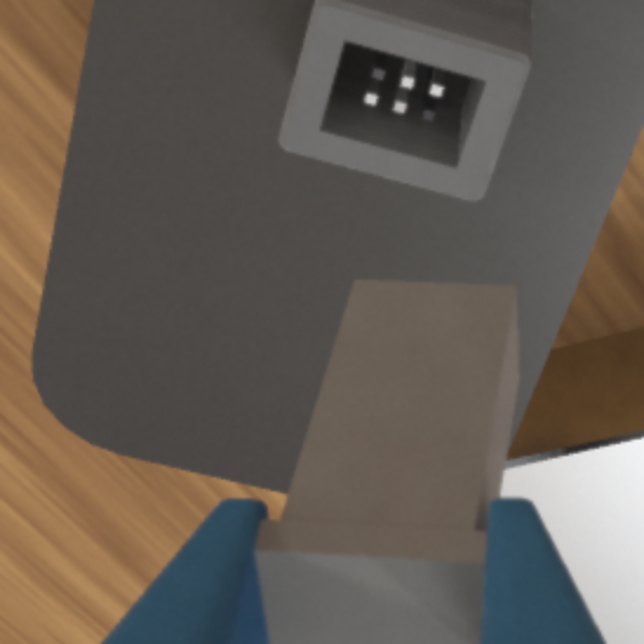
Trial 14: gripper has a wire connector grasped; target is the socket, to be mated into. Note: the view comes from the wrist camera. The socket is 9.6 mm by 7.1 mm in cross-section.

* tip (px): (439, 326)
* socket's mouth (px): (402, 106)
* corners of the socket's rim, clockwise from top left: (344, 40), (486, 81), (456, 168), (319, 130)
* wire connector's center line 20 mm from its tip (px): (379, 583)
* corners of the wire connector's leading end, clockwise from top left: (355, 276), (517, 282), (519, 375), (364, 368)
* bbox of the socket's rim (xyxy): [319, 40, 486, 168]
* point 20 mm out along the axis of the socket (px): (375, 283)
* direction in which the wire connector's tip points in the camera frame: [0.09, -0.58, 0.81]
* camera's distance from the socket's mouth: 11.0 cm
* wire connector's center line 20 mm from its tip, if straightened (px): (414, 586)
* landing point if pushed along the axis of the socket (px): (457, 132)
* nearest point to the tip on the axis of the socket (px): (372, 297)
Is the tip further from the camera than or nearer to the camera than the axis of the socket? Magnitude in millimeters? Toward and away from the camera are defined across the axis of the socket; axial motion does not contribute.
further, 1.5 mm
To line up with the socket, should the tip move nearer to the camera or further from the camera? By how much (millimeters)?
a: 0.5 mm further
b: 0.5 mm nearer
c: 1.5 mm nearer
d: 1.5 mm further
c
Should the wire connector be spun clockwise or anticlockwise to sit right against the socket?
clockwise
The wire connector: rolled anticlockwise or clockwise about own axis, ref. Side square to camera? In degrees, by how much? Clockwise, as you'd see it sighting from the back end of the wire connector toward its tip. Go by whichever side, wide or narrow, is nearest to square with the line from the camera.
anticlockwise, 13°
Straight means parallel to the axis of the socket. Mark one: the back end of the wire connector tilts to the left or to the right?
left
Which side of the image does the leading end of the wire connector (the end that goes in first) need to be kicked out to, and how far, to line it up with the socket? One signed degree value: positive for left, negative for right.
5°
